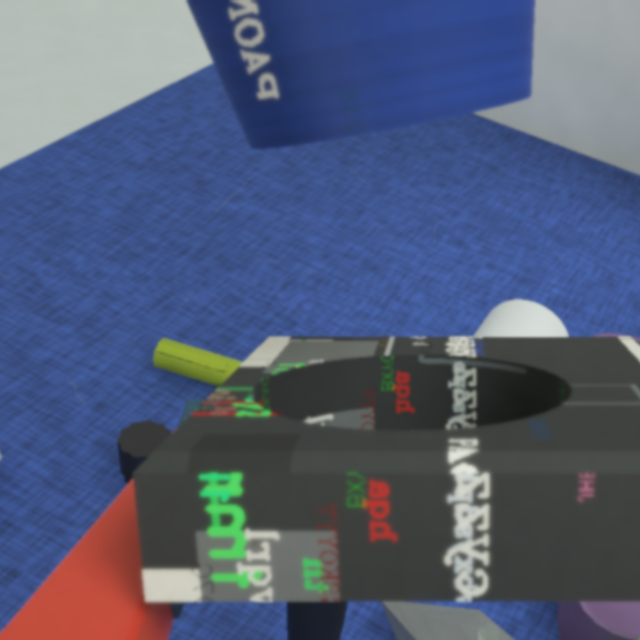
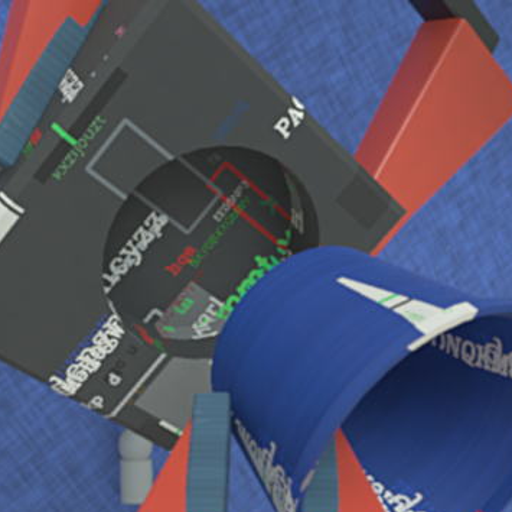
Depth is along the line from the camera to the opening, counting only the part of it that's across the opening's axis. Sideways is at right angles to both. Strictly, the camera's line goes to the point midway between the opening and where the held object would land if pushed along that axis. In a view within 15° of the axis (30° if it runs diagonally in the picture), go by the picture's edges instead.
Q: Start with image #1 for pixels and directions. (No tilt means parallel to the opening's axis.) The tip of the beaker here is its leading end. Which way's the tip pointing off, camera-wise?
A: Away from the camera.
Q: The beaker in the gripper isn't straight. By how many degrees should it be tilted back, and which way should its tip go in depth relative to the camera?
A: 5°, tip toward the camera
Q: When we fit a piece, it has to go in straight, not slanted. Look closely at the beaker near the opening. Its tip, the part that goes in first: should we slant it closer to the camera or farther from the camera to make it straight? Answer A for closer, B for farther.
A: A
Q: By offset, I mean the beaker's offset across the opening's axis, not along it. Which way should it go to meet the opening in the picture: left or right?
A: Right
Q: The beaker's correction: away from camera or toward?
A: Away from the camera.
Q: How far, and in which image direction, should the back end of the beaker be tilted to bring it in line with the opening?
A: 10° to the right
